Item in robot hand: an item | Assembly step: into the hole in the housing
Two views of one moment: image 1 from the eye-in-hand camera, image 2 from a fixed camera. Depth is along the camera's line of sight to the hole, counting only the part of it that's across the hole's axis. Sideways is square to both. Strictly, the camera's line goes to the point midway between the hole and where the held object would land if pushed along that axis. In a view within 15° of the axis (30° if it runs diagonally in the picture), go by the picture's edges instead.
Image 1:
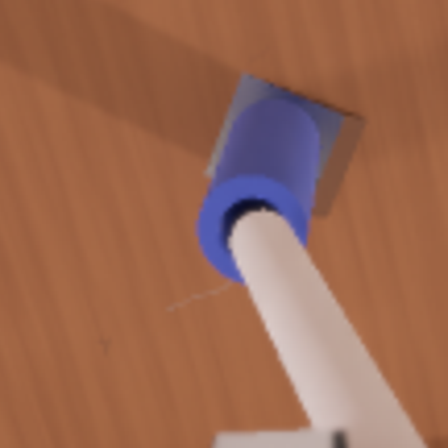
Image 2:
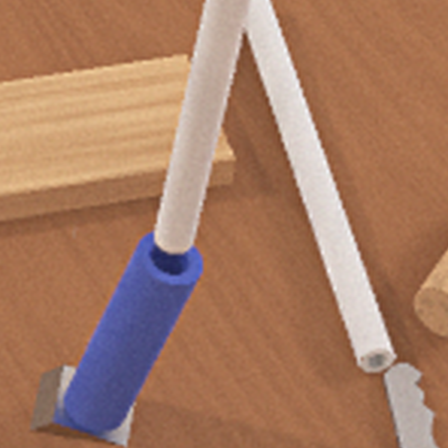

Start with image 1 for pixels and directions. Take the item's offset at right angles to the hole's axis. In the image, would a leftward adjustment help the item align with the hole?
Yes

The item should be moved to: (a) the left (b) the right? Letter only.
a

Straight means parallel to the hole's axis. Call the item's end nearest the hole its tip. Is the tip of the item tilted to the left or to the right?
The tip is tilted to the left.

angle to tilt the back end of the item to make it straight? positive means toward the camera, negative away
-4°

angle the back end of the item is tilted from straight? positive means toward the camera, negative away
+4°

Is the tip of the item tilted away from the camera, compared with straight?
Yes
